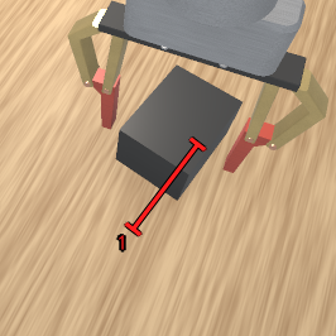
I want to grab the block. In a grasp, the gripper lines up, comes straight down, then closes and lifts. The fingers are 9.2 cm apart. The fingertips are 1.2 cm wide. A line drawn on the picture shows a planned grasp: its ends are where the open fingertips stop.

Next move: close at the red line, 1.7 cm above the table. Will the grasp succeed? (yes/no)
no
